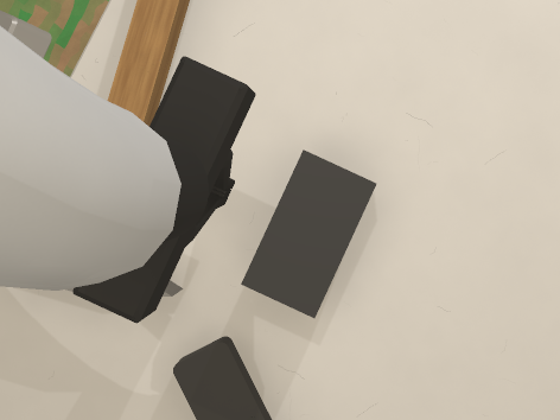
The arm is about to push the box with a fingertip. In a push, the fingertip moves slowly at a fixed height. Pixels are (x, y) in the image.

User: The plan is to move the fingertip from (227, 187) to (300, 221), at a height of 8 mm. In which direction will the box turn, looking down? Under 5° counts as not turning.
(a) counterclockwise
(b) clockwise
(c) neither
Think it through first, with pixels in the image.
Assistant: In the image, it goes mostly right.
The center of mass is at (310, 230).
The push's line passes through the center of mass.
Pushing right, through the center of mass, slides it with almost no turn.
Answer: c
